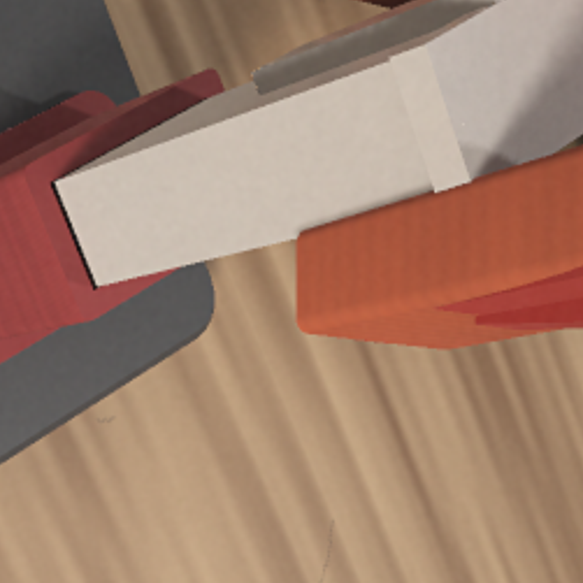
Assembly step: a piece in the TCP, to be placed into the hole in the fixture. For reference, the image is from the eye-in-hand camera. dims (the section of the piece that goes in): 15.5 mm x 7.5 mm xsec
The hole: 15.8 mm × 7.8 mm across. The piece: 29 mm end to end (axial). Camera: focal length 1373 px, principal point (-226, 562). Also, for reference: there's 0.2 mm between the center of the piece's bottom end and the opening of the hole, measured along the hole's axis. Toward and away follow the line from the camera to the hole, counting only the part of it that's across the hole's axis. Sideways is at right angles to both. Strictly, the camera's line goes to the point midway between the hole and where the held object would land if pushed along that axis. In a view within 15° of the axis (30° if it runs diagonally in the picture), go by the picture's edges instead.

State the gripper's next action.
It's lined up and straight, so push it straight in.
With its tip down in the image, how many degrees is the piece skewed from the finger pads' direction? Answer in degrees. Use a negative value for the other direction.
-2
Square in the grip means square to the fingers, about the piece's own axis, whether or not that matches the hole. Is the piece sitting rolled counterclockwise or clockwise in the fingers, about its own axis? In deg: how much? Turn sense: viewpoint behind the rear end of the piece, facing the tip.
counterclockwise, 31°
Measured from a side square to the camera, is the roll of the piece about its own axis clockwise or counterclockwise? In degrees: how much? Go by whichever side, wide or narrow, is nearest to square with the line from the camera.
counterclockwise, 9°
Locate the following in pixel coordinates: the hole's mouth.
(152, 191)
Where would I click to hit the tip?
(152, 190)
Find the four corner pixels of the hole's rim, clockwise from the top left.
(49, 182), (207, 96), (246, 199), (93, 290)
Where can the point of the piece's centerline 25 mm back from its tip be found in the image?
(481, 85)
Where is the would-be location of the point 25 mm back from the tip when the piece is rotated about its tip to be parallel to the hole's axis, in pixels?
(482, 85)
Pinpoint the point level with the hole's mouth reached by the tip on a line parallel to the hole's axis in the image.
(150, 191)
